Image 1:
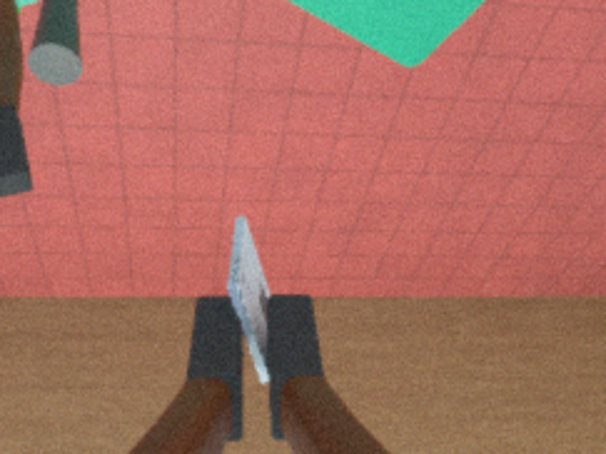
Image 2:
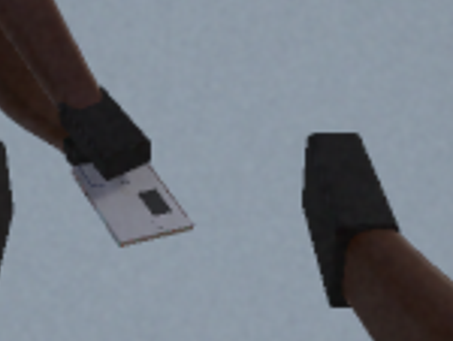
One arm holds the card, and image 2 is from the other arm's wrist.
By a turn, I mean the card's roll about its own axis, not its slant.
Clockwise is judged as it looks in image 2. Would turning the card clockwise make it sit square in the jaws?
No
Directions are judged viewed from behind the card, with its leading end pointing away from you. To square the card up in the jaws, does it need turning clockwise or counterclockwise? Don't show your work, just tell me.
Clockwise
